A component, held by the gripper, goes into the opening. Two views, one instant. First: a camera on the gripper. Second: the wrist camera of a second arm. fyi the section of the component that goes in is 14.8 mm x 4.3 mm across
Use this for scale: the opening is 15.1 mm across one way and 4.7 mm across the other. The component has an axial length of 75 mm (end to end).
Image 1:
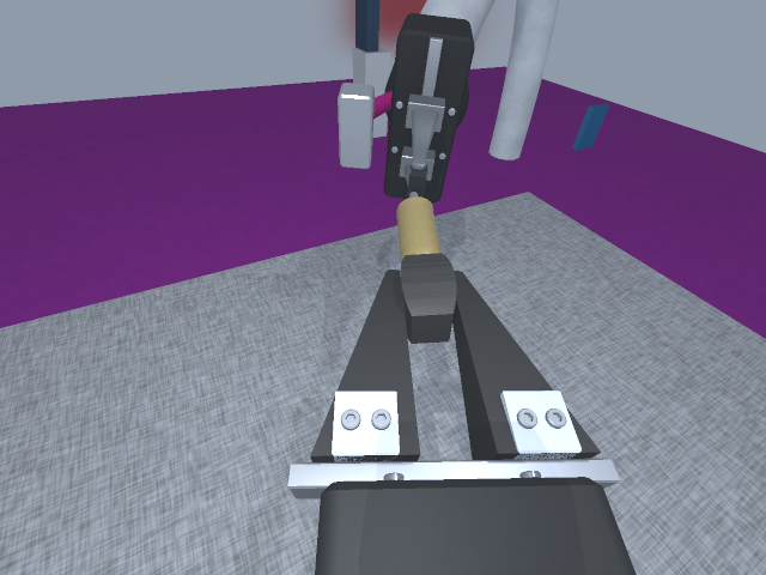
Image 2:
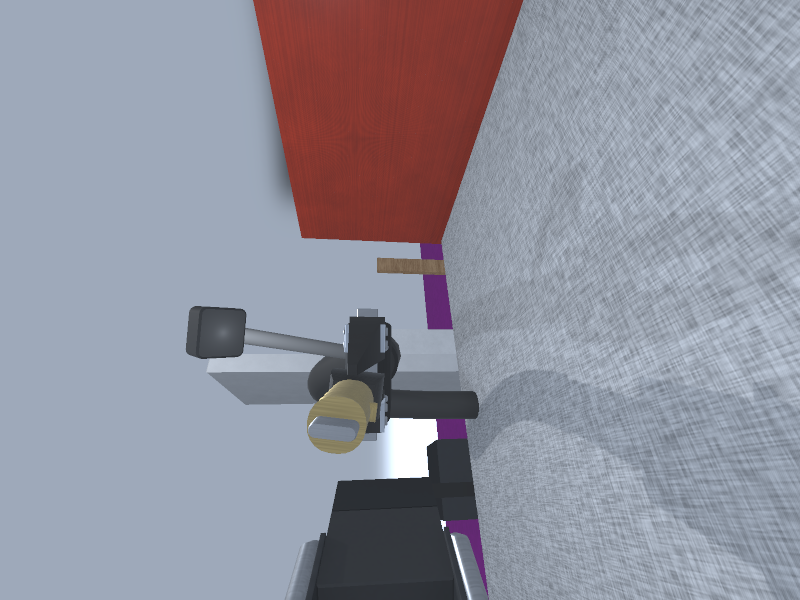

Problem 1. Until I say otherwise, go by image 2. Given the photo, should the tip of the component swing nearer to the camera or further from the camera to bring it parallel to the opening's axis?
Further
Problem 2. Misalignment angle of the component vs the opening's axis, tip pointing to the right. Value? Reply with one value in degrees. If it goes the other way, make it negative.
-3.8
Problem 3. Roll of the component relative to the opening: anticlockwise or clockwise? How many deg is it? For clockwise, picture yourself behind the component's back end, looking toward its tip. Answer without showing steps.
Anticlockwise, 7.6°
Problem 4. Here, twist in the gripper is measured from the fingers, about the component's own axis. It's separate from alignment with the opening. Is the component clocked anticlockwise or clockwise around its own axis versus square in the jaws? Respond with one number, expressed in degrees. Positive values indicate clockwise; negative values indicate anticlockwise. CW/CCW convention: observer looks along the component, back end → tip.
-6.6
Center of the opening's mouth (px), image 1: [415, 198]
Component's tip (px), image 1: [413, 203]
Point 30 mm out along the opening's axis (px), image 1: [411, 230]
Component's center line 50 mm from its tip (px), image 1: [423, 278]
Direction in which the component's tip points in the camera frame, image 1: [-0.03, -0.76, 0.65]
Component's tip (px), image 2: [331, 432]
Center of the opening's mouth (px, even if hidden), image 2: [384, 499]
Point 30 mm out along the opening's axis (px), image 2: [383, 432]
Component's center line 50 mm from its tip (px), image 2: [353, 396]
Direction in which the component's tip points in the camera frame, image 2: [0.01, -0.08, -1.00]
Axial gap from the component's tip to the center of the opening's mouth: 28.8 mm
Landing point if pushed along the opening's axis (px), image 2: [311, 497]
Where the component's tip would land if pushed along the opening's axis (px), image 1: [417, 174]
